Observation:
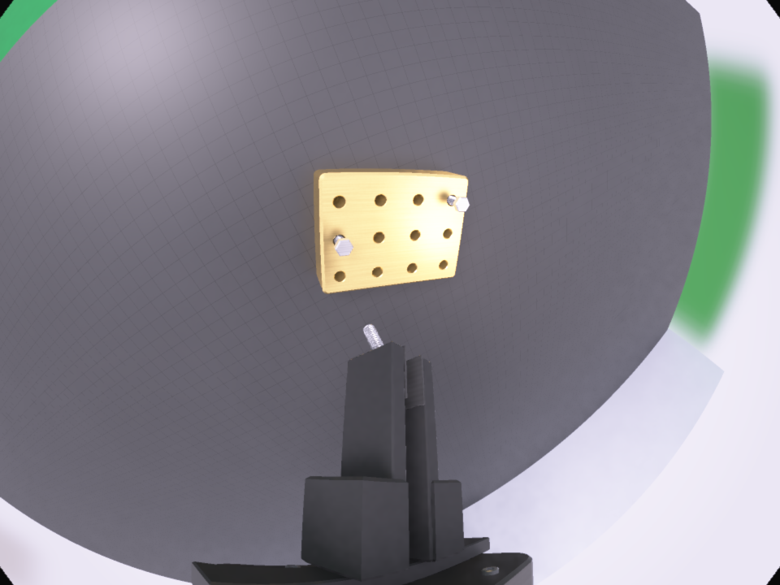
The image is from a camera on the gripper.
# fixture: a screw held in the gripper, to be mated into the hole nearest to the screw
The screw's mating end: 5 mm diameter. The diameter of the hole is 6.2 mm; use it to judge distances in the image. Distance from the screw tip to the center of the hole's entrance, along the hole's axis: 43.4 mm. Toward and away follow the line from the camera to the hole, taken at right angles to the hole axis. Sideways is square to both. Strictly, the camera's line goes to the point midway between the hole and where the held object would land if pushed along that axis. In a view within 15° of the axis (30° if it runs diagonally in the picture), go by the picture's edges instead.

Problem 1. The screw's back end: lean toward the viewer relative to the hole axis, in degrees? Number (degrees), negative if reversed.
+4.7
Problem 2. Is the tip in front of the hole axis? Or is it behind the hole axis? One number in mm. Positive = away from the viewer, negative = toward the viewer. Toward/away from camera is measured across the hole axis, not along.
+4.2
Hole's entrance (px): [340, 276]
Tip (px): [369, 329]
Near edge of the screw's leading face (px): [366, 325]
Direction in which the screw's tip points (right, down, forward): [-0.31, -0.42, 0.86]
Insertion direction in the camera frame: [-0.37, -0.46, 0.81]
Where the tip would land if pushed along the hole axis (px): [343, 282]
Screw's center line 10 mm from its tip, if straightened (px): [377, 344]
